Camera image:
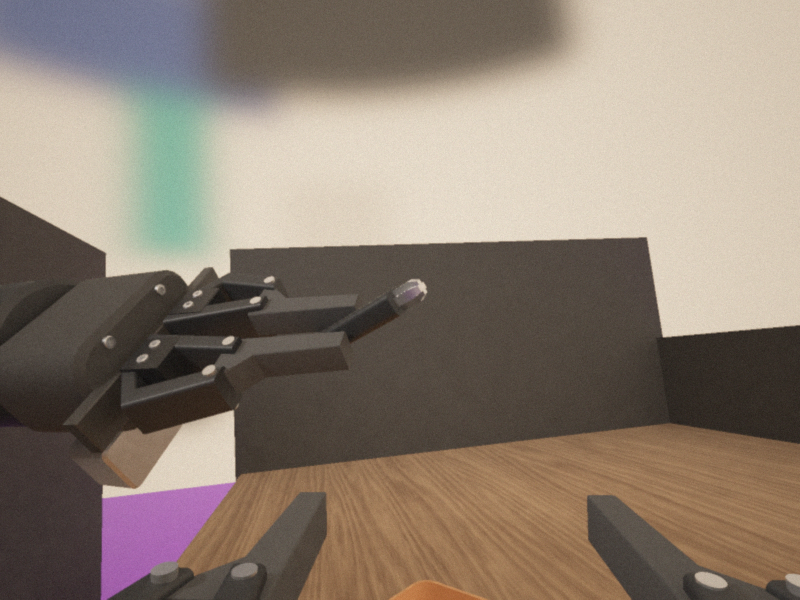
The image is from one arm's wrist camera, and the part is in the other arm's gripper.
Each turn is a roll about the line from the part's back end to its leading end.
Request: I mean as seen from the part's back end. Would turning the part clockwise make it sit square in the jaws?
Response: Yes

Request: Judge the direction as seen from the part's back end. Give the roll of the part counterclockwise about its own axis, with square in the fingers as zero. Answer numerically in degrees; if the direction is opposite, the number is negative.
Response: +24.0

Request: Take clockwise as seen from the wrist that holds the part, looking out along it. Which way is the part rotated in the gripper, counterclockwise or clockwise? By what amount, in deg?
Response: 24.0° counterclockwise

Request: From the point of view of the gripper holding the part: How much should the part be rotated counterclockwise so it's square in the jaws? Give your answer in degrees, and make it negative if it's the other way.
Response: -24.0
